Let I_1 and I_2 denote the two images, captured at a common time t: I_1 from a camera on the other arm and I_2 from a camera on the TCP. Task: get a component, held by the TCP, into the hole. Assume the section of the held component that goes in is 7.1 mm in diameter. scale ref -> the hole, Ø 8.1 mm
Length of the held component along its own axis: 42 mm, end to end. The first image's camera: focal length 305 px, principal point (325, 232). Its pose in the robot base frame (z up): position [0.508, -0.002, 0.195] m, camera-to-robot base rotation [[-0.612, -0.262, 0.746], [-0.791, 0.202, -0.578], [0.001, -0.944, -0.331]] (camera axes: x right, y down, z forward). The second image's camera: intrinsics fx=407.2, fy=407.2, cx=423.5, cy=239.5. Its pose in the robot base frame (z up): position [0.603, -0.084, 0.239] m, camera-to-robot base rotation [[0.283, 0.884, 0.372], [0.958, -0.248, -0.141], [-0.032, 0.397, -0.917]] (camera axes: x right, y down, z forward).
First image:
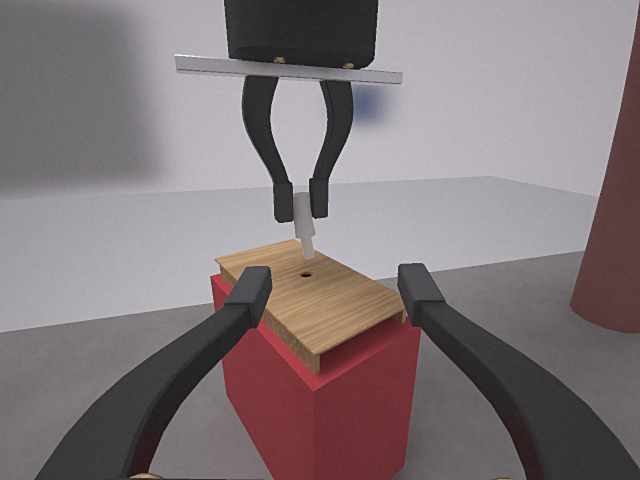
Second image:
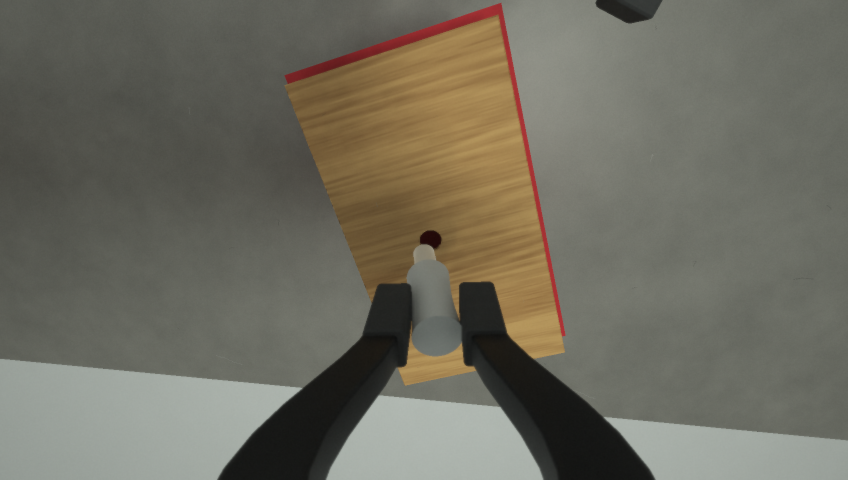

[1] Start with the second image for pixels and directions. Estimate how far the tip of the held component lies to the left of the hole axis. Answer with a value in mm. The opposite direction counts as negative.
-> +2.1
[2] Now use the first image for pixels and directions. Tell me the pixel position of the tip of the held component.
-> (309, 257)
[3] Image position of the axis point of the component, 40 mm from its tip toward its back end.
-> (299, 196)
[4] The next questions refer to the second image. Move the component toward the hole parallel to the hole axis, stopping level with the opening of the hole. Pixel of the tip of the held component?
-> (424, 238)
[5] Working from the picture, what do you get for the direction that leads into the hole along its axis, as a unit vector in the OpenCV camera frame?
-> [0.03, -0.40, 0.92]
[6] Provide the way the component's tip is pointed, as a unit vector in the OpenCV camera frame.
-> [-0.08, -0.47, 0.88]
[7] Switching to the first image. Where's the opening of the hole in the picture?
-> (306, 274)
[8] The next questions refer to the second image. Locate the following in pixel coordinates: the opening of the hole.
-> (430, 240)
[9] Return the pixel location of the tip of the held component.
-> (423, 253)
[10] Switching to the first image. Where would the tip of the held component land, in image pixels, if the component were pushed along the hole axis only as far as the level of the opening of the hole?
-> (309, 274)
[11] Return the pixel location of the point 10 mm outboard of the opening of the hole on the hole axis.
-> (305, 260)
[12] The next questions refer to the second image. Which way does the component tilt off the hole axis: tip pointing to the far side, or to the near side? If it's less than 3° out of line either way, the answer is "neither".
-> Near side
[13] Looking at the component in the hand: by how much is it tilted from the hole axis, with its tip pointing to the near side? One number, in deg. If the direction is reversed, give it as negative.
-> +4
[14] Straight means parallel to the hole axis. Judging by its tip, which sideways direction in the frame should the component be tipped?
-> Right
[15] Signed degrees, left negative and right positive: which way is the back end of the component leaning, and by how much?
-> +7°
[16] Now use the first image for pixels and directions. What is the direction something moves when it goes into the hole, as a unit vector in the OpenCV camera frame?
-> [0.00, 0.94, 0.33]
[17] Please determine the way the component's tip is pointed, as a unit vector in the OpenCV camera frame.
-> [0.14, 0.95, 0.30]
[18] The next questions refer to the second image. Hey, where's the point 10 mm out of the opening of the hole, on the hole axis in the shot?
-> (430, 252)
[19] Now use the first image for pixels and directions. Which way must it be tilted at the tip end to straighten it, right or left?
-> left
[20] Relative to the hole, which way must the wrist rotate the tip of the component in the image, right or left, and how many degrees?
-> Left, 8 degrees
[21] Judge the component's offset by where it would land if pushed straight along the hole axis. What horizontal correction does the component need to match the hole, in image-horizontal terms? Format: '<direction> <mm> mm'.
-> left 2.2 mm
